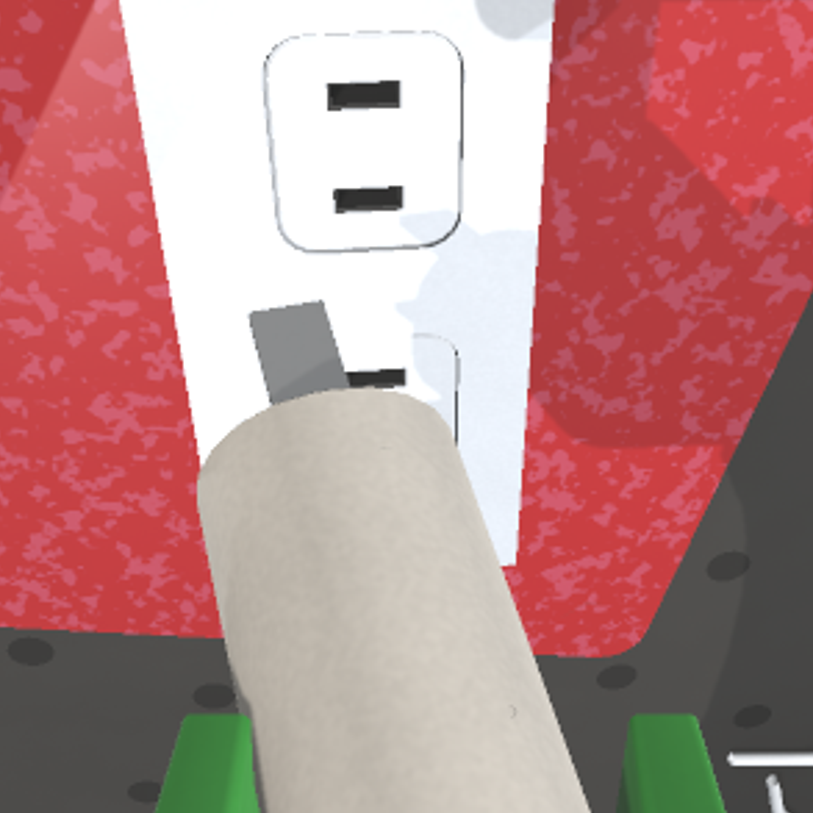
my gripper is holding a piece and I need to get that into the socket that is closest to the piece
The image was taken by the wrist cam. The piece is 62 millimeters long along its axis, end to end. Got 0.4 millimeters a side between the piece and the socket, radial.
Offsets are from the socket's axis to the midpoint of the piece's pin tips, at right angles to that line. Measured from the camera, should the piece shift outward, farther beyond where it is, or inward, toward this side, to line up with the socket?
Outward
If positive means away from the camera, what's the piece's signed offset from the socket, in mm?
-2.4 mm
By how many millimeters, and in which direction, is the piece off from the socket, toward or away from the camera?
2.4 mm toward the camera
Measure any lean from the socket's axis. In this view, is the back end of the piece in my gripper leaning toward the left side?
No
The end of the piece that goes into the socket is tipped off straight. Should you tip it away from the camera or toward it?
away
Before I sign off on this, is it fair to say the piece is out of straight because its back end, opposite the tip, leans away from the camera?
Yes
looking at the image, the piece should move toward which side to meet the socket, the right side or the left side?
the right side
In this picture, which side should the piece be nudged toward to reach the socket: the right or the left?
It should be nudged toward the right.
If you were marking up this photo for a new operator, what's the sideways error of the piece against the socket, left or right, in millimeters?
Left, 9.1 mm
